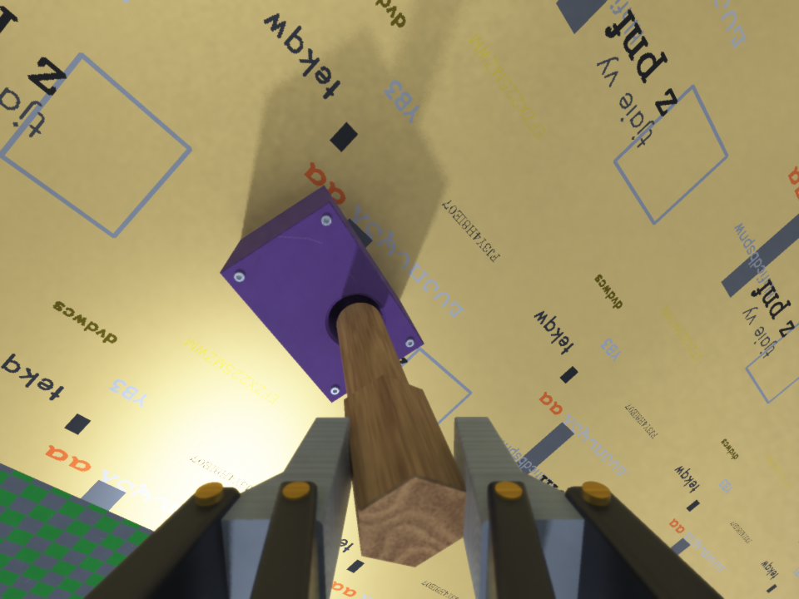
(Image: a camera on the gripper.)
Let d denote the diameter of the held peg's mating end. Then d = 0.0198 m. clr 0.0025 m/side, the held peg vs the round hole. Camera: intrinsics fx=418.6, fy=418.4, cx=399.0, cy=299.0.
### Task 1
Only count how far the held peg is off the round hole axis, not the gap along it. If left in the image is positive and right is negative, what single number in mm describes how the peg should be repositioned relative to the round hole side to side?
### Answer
+1.2 mm
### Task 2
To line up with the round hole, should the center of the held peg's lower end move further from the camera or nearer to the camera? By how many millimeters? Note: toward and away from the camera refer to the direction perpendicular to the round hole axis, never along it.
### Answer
further, 1.7 mm
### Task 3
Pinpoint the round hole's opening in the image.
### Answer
(356, 321)
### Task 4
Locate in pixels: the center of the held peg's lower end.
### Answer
(359, 322)
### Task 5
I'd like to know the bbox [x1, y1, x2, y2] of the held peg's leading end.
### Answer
[340, 304, 377, 339]
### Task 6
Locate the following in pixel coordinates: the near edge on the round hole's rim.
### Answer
(349, 296)
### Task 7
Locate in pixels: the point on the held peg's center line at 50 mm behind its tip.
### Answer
(376, 384)
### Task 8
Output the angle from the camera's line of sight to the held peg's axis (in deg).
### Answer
25°
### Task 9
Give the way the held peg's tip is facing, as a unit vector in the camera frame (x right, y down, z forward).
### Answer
[-0.20, -0.35, 0.91]
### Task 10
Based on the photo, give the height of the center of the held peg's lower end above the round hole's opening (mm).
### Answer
5.6 mm
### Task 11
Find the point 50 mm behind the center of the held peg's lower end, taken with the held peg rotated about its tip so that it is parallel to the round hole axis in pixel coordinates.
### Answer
(376, 384)
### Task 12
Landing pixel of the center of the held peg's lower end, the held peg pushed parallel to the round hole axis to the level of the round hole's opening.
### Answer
(357, 317)
